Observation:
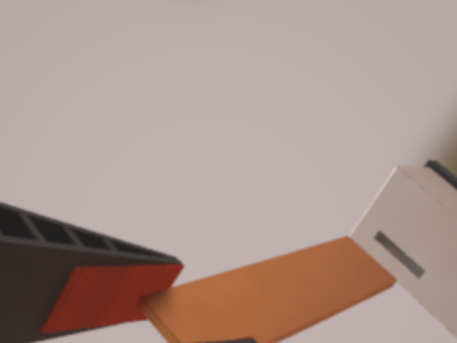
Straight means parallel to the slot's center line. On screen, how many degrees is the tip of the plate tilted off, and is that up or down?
3.2°, up
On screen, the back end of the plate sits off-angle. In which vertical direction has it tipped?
Down
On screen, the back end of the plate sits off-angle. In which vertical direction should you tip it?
Up
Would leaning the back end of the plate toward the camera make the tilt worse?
No
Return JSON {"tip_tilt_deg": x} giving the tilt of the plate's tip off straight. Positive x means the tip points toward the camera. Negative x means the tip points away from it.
{"tip_tilt_deg": 4.4}
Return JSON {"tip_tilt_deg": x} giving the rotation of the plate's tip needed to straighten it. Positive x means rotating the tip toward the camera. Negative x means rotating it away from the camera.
{"tip_tilt_deg": -4.4}
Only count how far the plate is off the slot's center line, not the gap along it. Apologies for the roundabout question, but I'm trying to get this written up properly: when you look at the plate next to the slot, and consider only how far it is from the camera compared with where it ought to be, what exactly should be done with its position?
Move it farther from the camera
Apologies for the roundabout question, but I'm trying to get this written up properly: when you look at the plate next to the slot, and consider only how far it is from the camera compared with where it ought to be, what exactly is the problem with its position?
It's too close to the camera
